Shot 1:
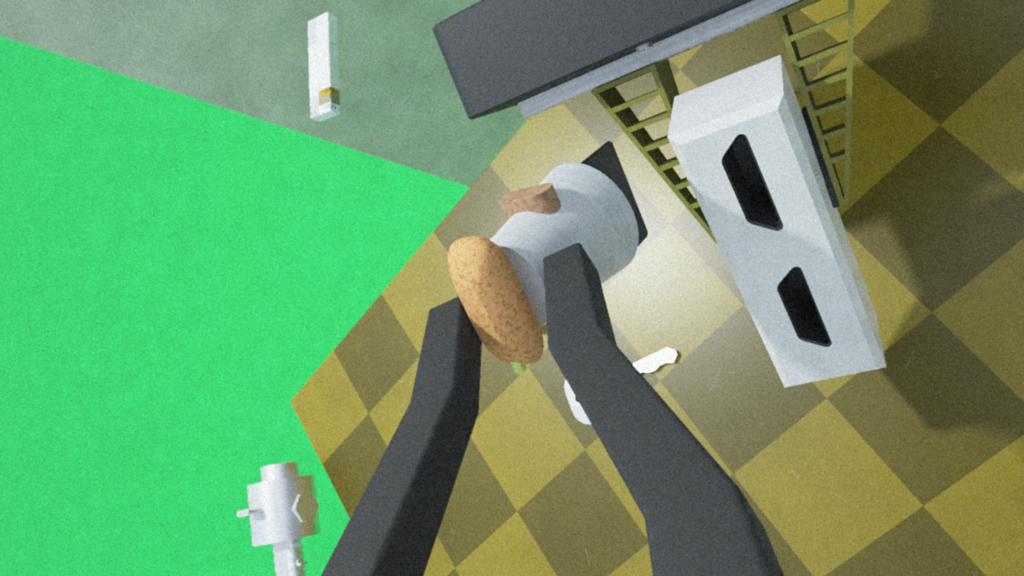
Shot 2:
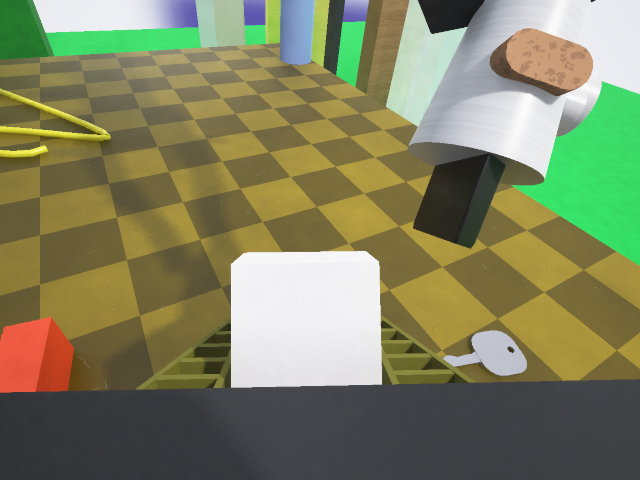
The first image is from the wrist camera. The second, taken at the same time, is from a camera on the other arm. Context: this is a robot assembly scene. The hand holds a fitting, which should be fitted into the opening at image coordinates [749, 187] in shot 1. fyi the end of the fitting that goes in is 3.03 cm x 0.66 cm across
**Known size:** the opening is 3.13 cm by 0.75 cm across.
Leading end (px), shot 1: (621, 189)
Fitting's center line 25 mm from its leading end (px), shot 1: (575, 231)
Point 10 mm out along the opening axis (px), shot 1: (749, 206)
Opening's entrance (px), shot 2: (307, 252)
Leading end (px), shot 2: (441, 238)
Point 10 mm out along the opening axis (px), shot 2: (306, 216)
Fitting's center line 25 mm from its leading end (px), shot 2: (480, 136)
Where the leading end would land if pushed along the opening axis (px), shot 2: (441, 250)
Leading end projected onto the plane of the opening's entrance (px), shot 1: (623, 184)

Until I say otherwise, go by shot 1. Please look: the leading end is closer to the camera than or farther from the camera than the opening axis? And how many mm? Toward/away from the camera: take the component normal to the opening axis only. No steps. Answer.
3.0 mm farther

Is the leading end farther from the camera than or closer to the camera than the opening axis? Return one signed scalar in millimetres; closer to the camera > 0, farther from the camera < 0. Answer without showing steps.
-3.0

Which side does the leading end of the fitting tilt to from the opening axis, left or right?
Right

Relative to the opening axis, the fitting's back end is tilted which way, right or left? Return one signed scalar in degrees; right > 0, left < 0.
-22

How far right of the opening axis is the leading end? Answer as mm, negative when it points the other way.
-34.8

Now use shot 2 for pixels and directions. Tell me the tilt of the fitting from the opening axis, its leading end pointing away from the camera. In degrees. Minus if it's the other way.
7

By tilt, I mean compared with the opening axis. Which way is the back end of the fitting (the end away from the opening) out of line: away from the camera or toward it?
Toward it
